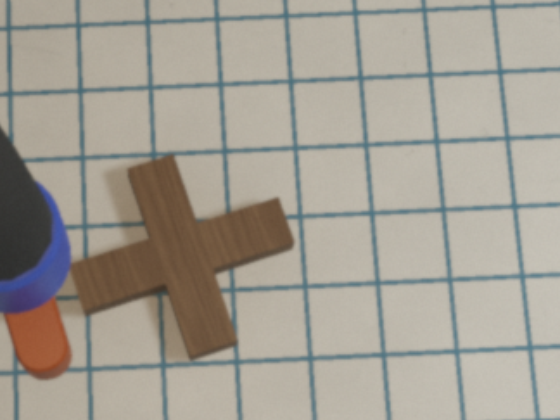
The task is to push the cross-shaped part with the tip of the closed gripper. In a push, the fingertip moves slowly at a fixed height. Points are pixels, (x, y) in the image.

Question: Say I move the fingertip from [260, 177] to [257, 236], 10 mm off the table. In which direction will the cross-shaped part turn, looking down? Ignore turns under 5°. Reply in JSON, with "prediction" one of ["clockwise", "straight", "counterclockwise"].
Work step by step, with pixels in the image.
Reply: In the image, it goes mostly down.
The center of mass is at [181, 256].
The push's line passes right of the center of mass.
Pushing down, right of the center of mass, turns it clockwise.
Answer: {"prediction": "clockwise"}
